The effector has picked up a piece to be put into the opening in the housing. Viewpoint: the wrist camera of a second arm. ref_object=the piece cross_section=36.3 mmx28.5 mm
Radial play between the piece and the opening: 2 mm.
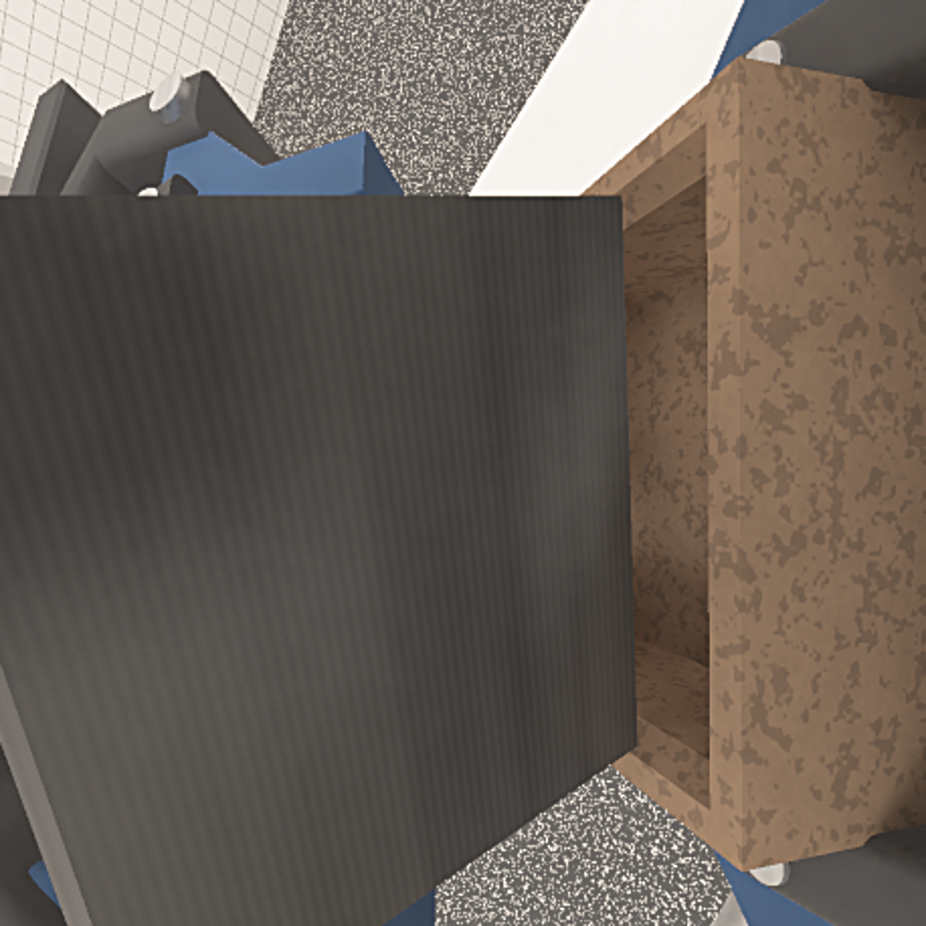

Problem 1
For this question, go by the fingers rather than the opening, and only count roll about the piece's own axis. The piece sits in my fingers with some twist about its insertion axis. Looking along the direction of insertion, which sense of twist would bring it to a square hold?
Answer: Counterclockwise
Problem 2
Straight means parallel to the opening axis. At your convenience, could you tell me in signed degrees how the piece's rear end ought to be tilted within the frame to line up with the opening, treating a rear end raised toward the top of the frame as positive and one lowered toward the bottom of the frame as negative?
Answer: +12°
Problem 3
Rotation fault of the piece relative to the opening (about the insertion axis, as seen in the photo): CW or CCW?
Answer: CW
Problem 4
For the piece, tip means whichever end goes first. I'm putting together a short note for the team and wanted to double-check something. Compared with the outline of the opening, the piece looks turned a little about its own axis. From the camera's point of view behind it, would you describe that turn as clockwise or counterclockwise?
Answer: Clockwise
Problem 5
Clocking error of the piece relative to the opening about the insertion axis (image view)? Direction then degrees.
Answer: CW 10 deg
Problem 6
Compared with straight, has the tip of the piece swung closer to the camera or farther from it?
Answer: farther
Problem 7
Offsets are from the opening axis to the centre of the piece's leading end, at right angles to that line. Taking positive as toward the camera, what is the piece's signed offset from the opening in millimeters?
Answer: +3.7 mm
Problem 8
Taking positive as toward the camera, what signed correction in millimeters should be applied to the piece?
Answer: -3.7 mm
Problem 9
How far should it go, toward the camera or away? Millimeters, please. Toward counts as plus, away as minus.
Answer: -3.7 mm
